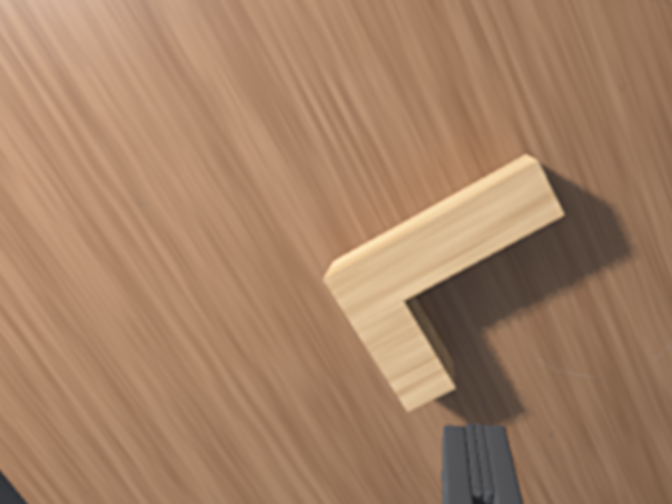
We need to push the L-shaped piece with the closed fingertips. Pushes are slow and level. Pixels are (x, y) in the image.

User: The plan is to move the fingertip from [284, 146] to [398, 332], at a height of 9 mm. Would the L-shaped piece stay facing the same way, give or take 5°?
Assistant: No

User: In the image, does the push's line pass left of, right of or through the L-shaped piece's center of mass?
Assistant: Left of it

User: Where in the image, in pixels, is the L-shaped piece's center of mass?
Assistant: [429, 274]

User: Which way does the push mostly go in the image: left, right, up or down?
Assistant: down
